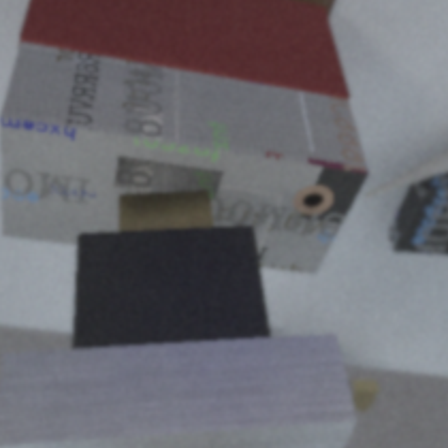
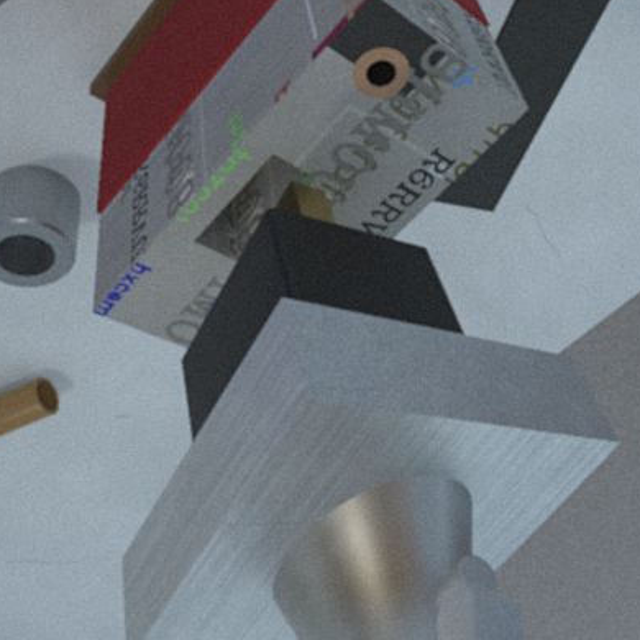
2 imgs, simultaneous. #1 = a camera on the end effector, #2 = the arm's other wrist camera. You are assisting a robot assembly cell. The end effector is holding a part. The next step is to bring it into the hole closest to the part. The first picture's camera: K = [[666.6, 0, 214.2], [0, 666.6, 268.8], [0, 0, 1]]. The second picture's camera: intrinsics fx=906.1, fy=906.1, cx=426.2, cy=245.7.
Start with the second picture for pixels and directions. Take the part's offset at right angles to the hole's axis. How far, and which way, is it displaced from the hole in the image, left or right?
4 mm right
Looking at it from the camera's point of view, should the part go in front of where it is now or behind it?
front
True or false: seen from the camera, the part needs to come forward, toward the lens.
True
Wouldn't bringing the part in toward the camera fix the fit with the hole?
Yes
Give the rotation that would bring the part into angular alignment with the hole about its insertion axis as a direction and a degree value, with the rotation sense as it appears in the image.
clockwise 12 deg
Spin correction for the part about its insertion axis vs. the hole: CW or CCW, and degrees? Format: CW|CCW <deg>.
CW 12
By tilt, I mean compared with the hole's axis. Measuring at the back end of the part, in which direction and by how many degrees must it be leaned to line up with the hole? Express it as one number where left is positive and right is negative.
+5°
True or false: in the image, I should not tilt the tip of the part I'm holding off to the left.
True
